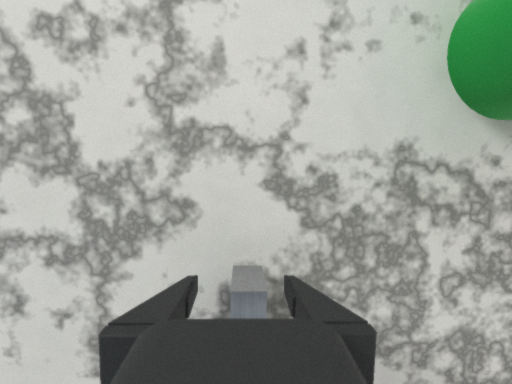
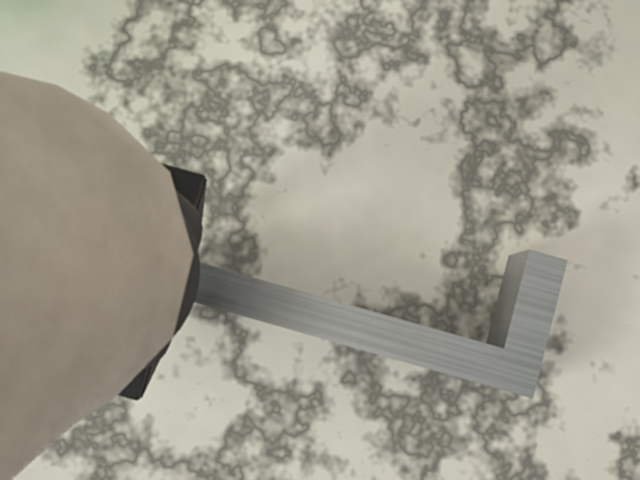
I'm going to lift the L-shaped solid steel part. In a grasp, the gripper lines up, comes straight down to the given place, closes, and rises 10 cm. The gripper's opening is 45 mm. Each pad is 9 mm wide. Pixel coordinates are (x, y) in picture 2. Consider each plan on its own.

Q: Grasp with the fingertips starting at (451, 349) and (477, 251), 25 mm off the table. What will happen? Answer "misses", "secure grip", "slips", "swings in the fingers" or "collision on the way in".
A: collision on the way in

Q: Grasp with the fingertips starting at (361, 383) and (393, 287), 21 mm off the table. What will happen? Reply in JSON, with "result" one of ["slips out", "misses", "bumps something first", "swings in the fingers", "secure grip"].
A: {"result": "secure grip"}

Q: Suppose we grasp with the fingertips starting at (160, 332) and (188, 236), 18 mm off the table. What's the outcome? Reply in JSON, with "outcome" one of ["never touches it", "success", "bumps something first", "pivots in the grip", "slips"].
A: {"outcome": "pivots in the grip"}

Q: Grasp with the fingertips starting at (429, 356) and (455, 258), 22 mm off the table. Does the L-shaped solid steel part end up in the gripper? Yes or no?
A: No

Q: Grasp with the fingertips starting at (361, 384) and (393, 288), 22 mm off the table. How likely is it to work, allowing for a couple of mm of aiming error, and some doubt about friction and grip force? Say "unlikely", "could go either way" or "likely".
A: likely
